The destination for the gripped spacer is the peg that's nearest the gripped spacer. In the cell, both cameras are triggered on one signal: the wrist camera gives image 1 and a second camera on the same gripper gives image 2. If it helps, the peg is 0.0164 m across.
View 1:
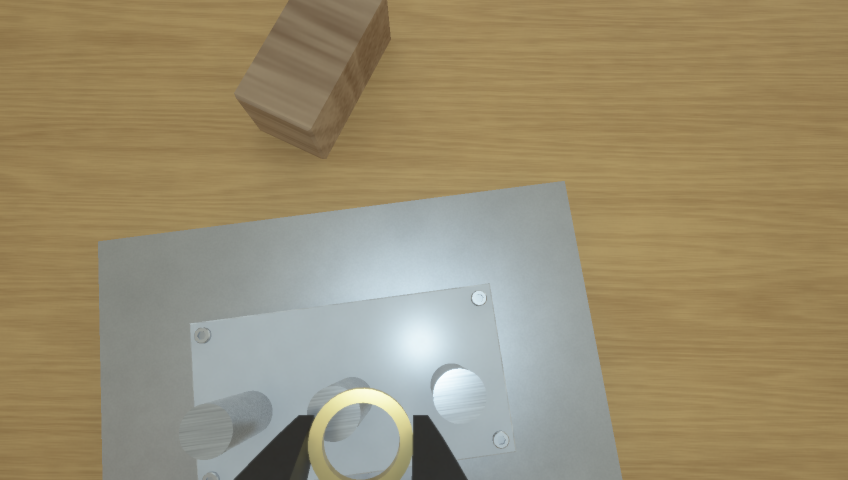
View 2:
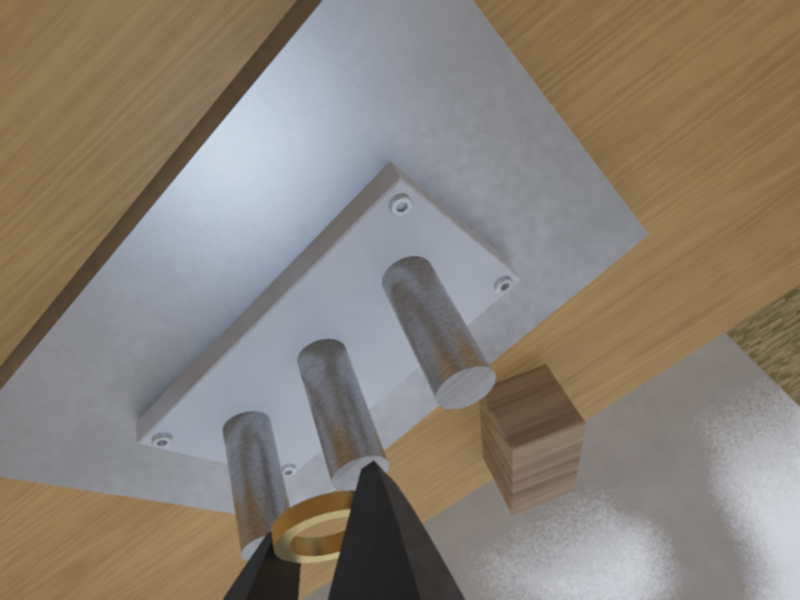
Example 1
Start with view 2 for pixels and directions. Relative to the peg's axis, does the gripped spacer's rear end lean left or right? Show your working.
Leading end at [328, 518]
10 mm back along its center line: [335, 556]
If it were straight, that would be at [338, 555]
The difference has a component of 2.9 px left
At about 4.14 px/mm, that's 2.9 / 4.14 = 0.7 mm
Its rear end leans asin(0.7 / 10) = 4° that way, so its leading end points right
Answer: Left
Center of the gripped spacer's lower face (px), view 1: [361, 439]
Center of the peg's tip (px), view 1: [333, 413]
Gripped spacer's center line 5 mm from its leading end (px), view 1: [361, 442]
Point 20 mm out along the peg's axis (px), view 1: [321, 423]
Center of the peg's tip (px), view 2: [360, 474]
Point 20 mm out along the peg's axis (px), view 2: [383, 543]
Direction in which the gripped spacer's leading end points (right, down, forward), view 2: [-0.26, -0.71, 0.66]
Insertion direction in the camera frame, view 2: [-0.32, -0.67, 0.67]
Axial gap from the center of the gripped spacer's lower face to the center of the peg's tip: 9.0 mm
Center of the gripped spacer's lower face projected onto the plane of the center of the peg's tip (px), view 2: [320, 487]
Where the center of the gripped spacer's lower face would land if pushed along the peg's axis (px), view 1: [365, 434]

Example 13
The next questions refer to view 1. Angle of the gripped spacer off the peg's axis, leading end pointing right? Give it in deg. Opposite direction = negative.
-4

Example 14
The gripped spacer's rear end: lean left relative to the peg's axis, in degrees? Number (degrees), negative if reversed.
-4

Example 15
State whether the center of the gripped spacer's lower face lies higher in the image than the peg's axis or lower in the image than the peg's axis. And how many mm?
6.0 mm lower
